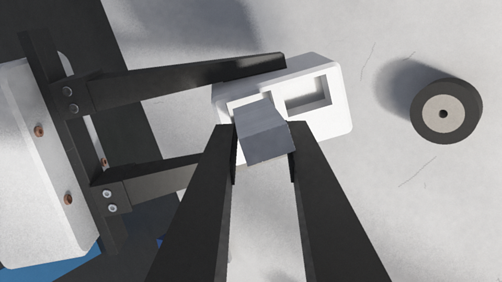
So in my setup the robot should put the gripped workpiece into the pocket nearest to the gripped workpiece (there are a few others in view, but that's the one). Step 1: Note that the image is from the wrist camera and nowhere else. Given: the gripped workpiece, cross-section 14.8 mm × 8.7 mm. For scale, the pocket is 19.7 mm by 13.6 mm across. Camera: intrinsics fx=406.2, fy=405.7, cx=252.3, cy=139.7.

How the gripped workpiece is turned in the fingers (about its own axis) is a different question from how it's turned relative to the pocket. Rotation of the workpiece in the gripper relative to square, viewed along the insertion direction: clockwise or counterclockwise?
Counterclockwise
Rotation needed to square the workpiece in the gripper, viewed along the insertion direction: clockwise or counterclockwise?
Clockwise
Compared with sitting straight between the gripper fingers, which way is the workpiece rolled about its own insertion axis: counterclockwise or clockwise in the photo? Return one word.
counterclockwise
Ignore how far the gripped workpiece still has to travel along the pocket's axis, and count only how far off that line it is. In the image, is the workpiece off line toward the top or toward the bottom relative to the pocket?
Toward the top
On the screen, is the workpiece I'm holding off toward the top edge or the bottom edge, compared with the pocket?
top
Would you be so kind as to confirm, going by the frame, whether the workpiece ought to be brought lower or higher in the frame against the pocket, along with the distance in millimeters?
Lower, 1.3 mm
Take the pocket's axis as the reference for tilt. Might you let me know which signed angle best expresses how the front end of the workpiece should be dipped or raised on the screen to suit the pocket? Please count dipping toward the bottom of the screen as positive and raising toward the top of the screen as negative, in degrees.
-3°
